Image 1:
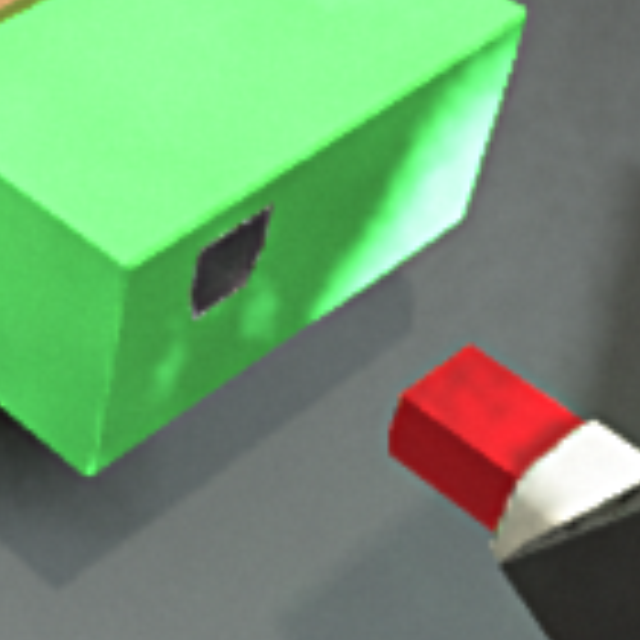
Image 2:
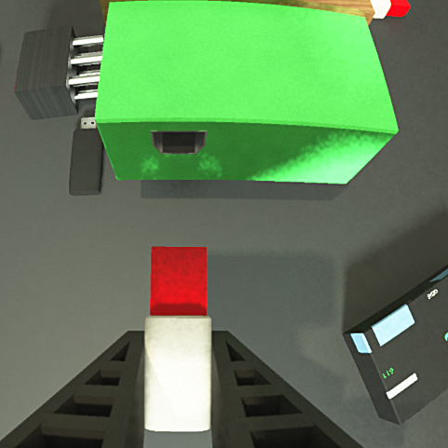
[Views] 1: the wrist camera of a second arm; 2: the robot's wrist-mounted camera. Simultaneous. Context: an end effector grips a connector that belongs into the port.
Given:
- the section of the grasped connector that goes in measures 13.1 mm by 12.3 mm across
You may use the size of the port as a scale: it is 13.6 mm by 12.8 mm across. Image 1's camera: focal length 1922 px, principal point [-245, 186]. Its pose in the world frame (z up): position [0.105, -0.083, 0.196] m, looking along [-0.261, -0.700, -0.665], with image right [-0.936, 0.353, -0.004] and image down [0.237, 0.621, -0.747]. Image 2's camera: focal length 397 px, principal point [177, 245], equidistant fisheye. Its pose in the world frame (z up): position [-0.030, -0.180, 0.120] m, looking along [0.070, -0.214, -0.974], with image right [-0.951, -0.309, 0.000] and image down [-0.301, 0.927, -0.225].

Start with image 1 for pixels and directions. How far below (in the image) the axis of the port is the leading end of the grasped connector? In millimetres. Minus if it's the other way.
0
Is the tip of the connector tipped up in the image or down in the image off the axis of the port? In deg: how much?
up, 1°
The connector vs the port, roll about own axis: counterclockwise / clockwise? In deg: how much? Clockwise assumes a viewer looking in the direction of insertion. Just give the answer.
0°
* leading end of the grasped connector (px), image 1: [423, 402]
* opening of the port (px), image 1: [228, 264]
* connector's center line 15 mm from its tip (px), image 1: [529, 478]
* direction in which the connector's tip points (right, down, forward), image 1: [-0.62, -0.53, 0.58]
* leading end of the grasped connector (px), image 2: [178, 251]
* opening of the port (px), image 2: [178, 143]
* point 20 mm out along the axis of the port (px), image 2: [178, 211]
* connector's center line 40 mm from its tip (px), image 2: [177, 411]
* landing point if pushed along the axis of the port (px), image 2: [178, 143]
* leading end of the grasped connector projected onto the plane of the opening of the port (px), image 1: [227, 264]
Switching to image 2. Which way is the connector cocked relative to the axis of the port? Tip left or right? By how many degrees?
0°
